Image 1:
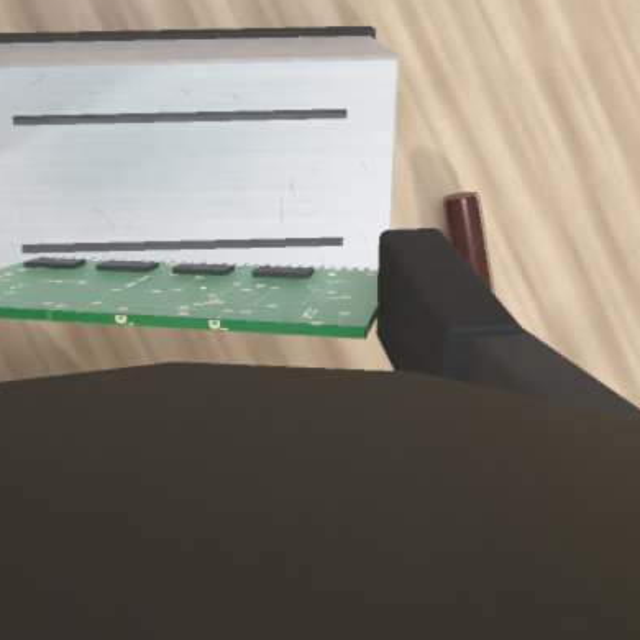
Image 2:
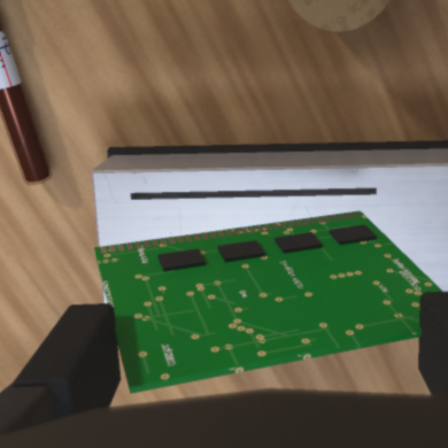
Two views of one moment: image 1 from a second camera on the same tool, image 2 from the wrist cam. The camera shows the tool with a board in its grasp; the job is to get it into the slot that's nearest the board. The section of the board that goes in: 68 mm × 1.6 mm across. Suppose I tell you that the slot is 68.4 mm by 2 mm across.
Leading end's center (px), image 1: (211, 266)
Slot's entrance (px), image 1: (182, 245)
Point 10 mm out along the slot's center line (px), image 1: (183, 261)
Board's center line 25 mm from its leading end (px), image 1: (173, 286)
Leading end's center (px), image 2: (234, 230)
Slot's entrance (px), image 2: (254, 193)
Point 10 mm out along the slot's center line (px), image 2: (253, 200)
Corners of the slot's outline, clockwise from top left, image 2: (133, 192), (373, 187), (373, 194), (134, 199)
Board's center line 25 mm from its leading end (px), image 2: (264, 278)
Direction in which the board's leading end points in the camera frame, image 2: [-0.32, -0.47, 0.82]
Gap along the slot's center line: 24.5 mm
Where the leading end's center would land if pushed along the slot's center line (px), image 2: (236, 209)
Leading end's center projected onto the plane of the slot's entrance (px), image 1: (205, 225)
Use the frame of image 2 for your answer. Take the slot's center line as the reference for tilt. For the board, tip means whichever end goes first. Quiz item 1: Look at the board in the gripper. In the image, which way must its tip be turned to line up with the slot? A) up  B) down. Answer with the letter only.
B
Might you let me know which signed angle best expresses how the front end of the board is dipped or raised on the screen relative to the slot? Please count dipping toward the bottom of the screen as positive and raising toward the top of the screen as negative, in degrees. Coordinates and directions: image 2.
-12°
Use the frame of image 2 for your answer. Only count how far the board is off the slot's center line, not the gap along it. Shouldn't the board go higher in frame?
Yes
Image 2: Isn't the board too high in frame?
No
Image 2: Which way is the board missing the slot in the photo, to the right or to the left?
It's missing it to the left.
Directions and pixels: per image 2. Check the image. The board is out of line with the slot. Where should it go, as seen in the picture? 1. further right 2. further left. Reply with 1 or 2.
1
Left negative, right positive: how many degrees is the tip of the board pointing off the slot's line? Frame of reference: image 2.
-17°
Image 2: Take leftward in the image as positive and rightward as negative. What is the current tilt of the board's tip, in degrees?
17°
